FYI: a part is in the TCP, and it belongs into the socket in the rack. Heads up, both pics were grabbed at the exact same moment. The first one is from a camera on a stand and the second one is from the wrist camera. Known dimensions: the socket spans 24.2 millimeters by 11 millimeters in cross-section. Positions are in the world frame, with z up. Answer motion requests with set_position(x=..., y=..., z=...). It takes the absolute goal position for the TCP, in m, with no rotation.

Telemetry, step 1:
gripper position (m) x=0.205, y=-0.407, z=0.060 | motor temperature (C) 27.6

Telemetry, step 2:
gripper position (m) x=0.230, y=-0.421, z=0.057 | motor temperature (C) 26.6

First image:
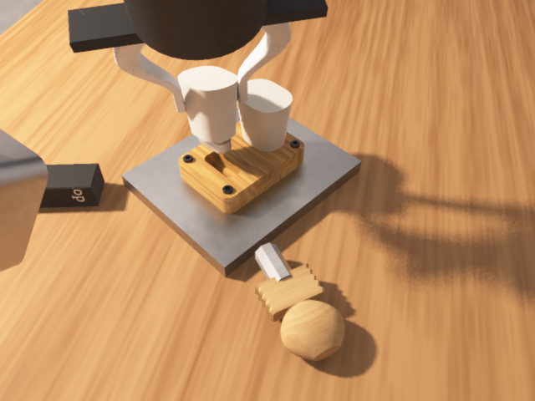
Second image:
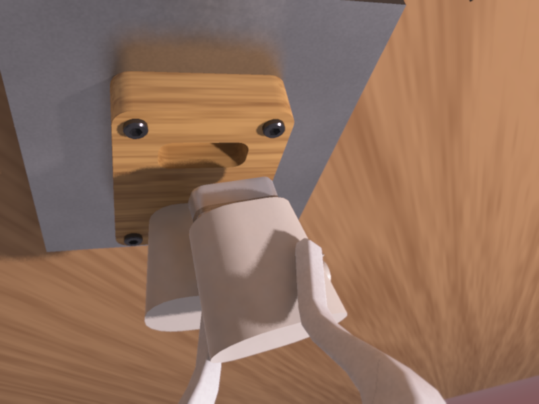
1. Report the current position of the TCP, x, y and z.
x=0.230, y=-0.421, z=0.057

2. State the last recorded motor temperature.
26.6 C

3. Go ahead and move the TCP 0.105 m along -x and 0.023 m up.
set_position(x=0.125, y=-0.421, z=0.080)

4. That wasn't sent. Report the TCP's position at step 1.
x=0.205, y=-0.407, z=0.060

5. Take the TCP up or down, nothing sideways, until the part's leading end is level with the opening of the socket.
set_position(x=0.230, y=-0.421, z=0.046)
